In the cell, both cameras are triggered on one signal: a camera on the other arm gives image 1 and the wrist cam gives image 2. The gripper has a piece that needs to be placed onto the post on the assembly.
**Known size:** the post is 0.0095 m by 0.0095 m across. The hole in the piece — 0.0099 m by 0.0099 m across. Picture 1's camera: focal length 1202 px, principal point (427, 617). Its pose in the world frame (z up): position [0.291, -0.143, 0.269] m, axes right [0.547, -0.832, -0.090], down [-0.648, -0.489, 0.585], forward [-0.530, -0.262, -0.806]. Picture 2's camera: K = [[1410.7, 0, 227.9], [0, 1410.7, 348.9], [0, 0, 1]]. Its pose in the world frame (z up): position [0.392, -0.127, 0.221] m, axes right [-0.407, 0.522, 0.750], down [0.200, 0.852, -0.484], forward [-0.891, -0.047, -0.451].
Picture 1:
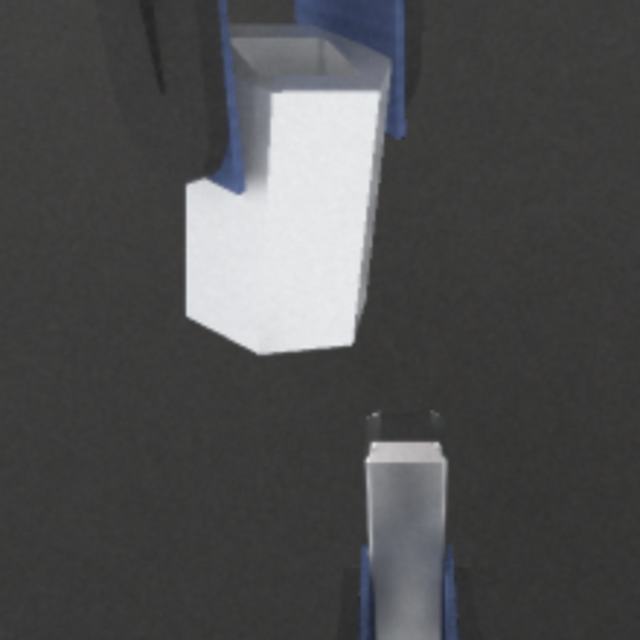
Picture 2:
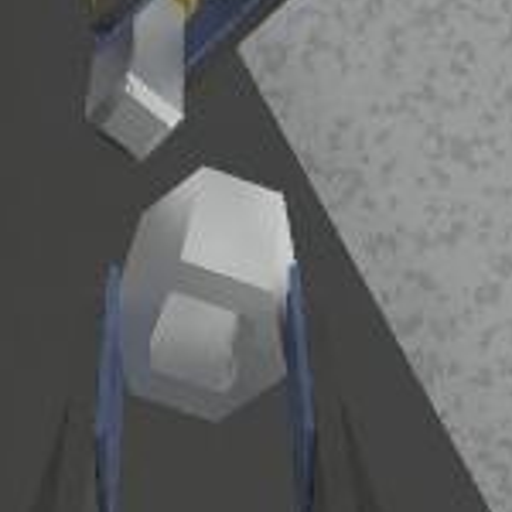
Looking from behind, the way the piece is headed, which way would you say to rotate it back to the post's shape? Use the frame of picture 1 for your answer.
Clockwise.
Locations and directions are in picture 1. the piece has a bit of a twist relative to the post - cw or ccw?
ccw
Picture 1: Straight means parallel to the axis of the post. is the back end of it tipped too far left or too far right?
right
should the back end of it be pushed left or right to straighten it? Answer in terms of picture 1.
left
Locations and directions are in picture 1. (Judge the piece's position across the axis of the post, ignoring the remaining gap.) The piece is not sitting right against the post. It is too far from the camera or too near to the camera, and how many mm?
Too near to the camera, by 0.8 mm.
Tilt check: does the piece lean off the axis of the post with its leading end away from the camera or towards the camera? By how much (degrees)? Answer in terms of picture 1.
1 degree away
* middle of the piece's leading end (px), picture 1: (278, 310)
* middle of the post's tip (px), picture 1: (405, 427)
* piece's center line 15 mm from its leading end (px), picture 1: (286, 172)
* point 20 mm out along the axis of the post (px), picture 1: (403, 266)
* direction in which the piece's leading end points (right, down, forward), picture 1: [-0.14, 0.73, 0.66]
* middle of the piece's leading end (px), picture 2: (219, 240)
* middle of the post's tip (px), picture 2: (132, 125)
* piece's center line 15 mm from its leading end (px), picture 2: (208, 296)
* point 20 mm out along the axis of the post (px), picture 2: (126, 201)
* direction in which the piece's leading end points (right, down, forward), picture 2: [0.08, -0.49, 0.87]
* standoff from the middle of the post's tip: 15.9 mm
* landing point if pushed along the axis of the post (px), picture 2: (218, 178)
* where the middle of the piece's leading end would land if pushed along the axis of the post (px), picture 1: (289, 436)
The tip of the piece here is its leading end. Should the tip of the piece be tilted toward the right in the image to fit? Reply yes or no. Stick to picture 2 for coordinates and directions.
no
